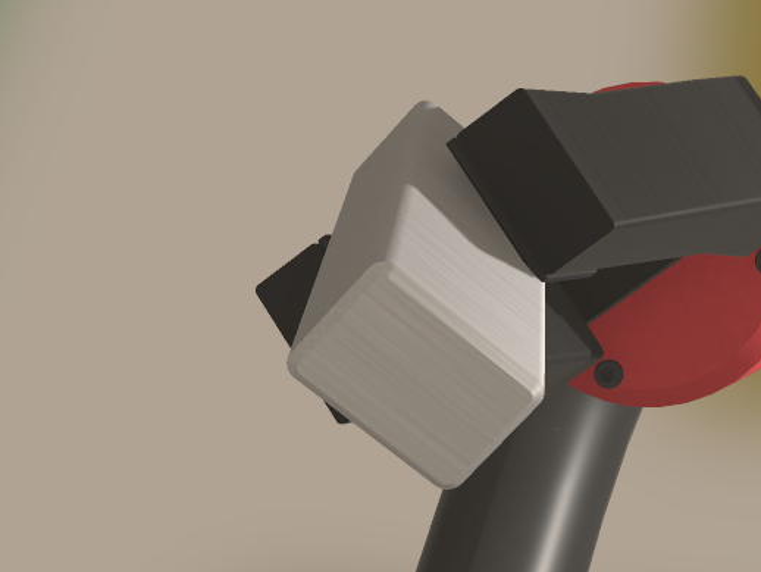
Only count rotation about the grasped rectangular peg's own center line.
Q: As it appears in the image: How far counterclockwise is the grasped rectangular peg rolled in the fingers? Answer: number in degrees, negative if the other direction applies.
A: +9.9

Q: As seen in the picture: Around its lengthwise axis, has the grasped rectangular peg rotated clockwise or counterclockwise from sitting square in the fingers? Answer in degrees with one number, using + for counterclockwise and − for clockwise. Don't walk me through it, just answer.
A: +9.9

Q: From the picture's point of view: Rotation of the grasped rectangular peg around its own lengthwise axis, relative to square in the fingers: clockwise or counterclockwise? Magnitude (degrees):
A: 9.9° counterclockwise
